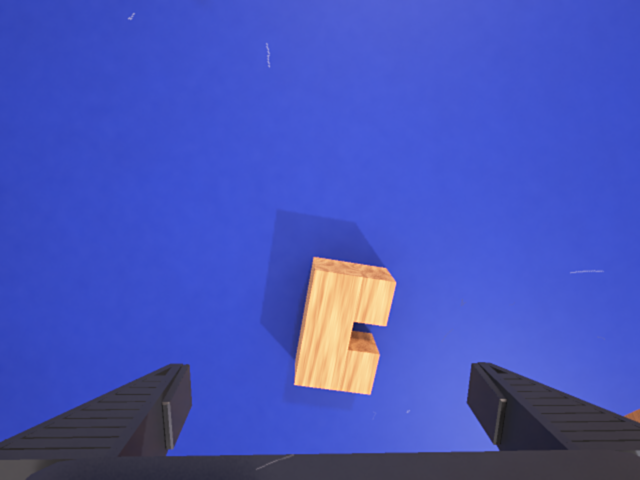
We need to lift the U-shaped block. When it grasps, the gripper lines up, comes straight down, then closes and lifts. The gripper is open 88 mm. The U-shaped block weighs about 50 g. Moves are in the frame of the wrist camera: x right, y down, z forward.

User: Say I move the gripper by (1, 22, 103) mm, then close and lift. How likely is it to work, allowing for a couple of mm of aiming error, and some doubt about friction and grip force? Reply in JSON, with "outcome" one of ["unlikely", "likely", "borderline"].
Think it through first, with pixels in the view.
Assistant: Open fingertips: (253, 356) and (403, 355)
Their height above the table: 31 mm
Way in: clear.
Between the pads: nothing. They close 4 mm short of it.
Answer: {"outcome": "unlikely"}
